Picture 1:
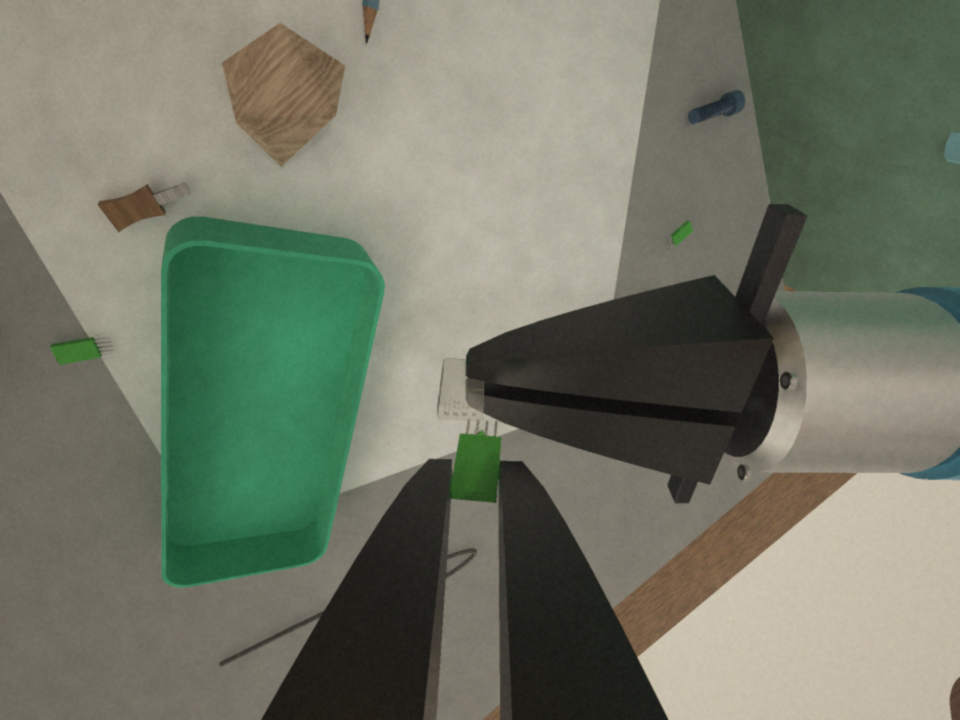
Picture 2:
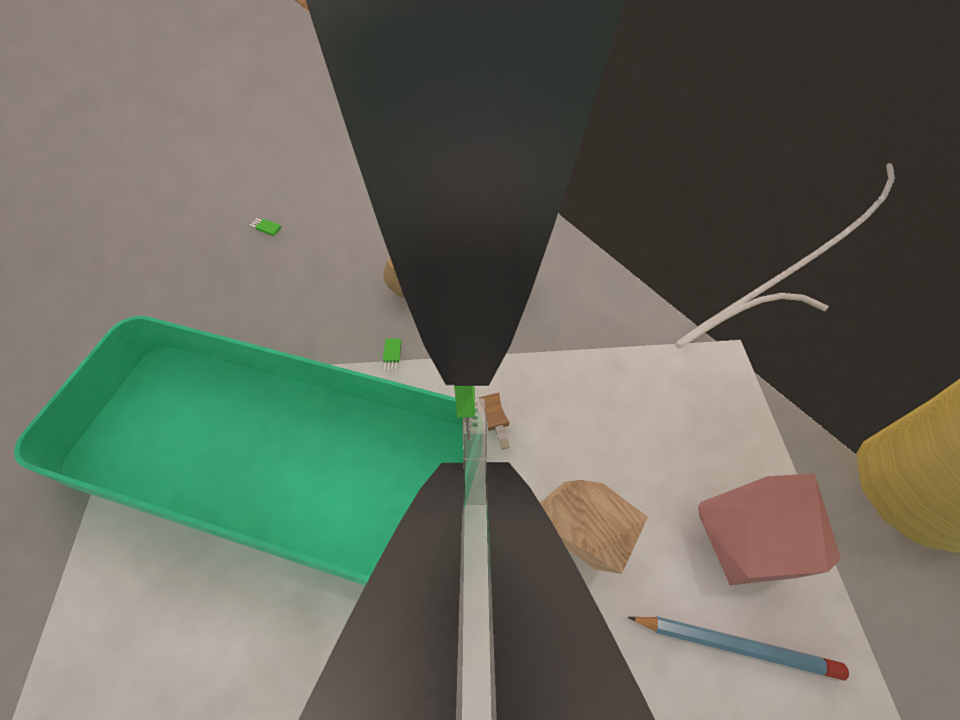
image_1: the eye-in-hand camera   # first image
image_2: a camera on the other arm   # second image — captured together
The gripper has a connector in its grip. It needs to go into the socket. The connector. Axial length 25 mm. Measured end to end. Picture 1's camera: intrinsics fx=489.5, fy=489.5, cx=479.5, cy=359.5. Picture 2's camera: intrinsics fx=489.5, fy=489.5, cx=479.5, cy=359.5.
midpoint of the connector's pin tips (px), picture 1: [482, 420]
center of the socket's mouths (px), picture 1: [460, 414]
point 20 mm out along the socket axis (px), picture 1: [456, 468]
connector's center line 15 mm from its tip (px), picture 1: [477, 463]
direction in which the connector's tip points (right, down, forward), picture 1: [0.09, -0.63, 0.77]
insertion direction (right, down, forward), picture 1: [0.01, -0.57, 0.82]
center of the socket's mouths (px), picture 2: [474, 414]
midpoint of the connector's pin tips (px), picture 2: [469, 428]
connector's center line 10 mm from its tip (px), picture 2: [465, 390]
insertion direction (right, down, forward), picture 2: [0.00, 0.84, 0.54]
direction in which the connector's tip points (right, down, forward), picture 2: [0.07, 0.88, 0.47]
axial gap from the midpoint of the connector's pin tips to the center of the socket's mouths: 1 mm
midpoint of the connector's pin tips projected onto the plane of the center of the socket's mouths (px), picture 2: [469, 432]
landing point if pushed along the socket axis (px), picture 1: [482, 418]

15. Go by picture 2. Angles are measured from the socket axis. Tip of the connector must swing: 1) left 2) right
1

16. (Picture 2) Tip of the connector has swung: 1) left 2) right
2

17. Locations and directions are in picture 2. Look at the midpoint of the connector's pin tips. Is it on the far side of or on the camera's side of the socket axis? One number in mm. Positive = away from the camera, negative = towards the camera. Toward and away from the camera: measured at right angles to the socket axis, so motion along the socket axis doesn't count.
-6

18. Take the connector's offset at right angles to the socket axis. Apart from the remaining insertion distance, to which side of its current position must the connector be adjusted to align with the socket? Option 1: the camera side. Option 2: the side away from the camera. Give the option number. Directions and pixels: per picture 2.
2

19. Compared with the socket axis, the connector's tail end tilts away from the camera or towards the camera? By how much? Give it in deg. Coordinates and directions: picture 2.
4 degrees away

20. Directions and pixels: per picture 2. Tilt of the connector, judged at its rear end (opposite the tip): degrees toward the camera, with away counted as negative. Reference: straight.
-4°

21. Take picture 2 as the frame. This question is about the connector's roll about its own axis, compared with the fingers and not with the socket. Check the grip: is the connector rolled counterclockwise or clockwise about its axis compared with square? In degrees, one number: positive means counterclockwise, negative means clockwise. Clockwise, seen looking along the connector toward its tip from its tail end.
0

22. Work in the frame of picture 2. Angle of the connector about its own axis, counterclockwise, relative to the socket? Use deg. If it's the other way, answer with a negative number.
0

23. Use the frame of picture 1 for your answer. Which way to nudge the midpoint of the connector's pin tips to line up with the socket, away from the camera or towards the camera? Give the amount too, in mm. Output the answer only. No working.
1 mm towards

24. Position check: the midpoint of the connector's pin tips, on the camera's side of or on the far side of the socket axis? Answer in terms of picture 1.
far side
